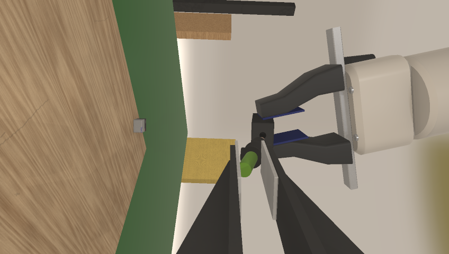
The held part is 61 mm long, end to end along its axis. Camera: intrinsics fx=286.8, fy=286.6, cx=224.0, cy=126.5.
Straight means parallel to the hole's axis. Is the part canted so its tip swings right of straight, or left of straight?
Right
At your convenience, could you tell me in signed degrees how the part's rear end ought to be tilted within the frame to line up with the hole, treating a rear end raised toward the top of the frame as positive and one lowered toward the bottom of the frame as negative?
-3°
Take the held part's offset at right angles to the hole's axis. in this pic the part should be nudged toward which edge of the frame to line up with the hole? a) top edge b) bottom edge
b
